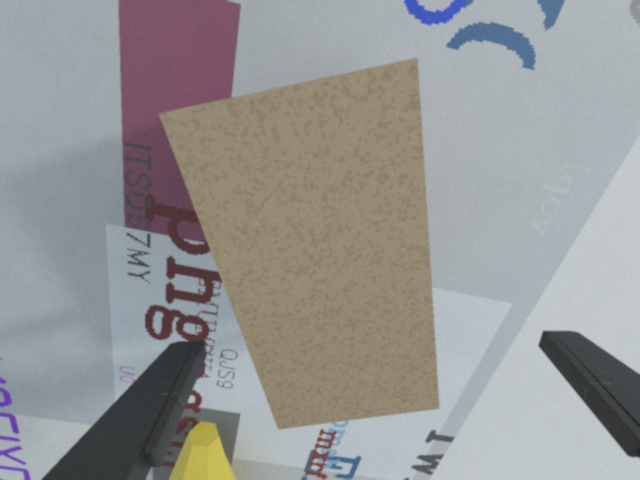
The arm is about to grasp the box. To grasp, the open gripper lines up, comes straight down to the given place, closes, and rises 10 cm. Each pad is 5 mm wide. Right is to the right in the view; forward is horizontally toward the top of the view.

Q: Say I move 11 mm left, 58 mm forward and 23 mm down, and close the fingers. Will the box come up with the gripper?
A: No.

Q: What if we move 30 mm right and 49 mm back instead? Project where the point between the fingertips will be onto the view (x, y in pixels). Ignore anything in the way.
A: [458, 467]

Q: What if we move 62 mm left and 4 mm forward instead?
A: [111, 328]

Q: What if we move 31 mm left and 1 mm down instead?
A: [243, 338]
